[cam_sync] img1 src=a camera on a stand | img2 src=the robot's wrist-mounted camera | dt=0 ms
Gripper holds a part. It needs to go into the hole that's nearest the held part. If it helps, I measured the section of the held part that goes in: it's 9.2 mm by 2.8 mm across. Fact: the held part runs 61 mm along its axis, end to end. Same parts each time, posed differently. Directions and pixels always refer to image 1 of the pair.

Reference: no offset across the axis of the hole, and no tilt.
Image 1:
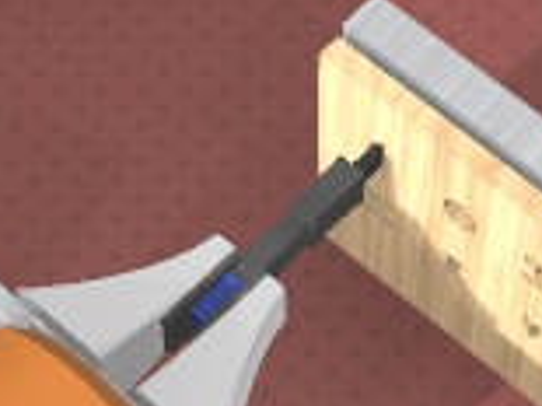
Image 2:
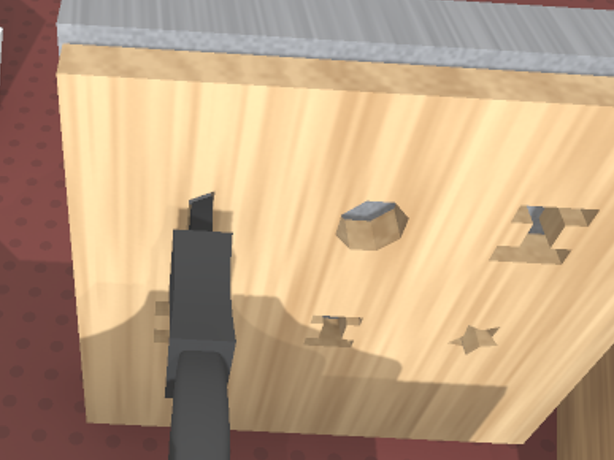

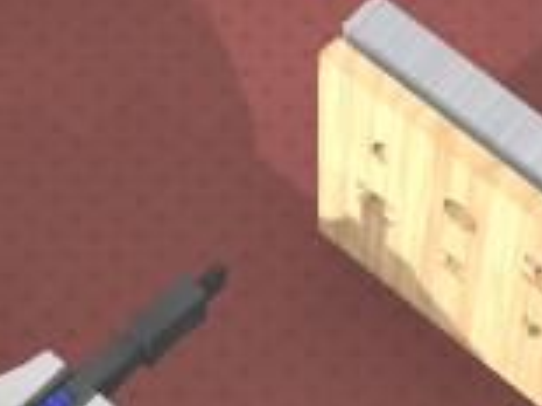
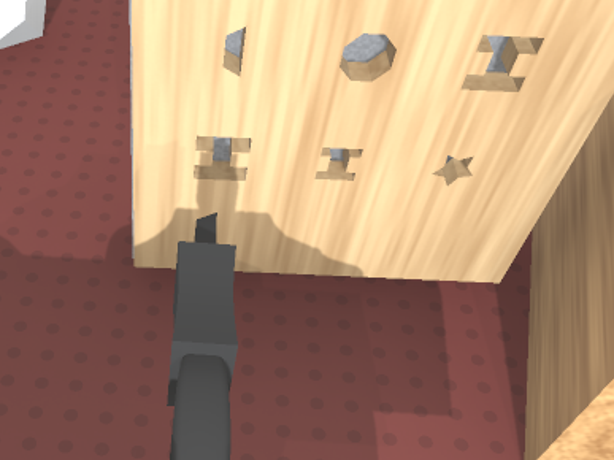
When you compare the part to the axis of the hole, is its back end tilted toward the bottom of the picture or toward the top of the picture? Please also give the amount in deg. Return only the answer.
Up, 2.8°
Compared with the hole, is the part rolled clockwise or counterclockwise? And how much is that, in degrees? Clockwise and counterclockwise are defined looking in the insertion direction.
Clockwise, 0.8°
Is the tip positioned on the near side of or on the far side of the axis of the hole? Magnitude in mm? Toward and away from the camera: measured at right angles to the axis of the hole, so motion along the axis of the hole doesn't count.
Far side, 2 mm

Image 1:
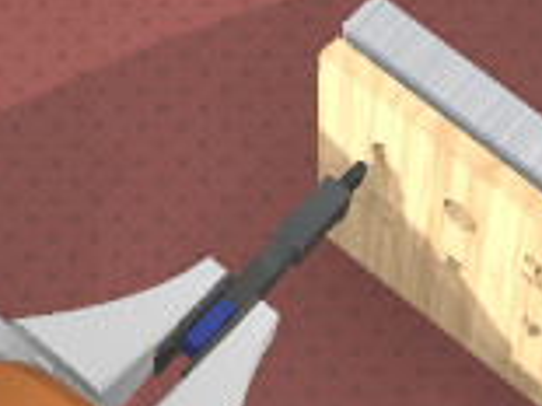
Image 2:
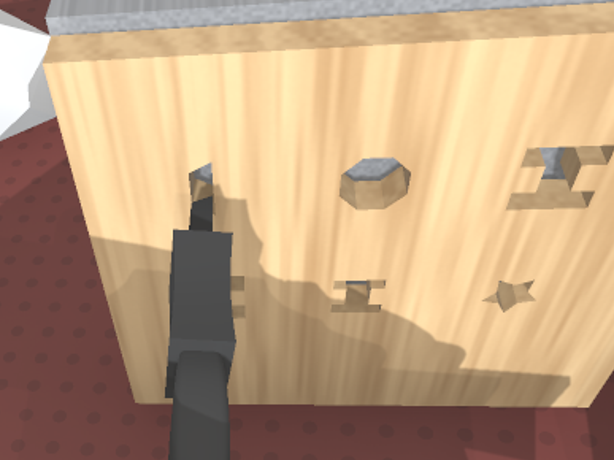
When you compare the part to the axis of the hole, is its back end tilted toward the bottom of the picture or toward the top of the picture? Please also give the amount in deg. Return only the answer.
Down, 2.6°
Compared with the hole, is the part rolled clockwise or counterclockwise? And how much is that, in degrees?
Clockwise, 8.9°
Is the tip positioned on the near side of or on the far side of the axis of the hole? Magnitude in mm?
0 mm
